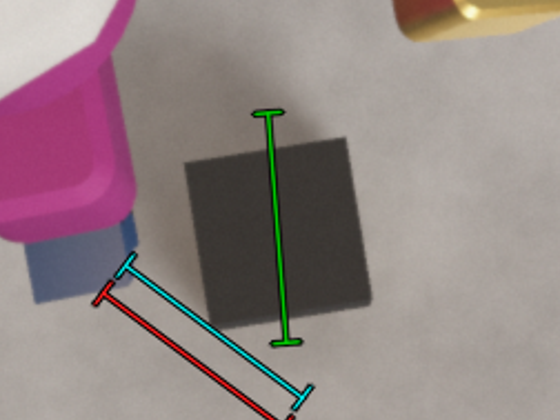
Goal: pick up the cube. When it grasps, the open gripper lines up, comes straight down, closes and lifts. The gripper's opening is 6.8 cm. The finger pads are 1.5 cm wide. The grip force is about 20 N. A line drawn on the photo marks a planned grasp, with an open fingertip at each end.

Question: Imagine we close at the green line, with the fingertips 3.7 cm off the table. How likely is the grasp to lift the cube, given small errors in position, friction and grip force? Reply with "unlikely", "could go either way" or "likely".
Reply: likely
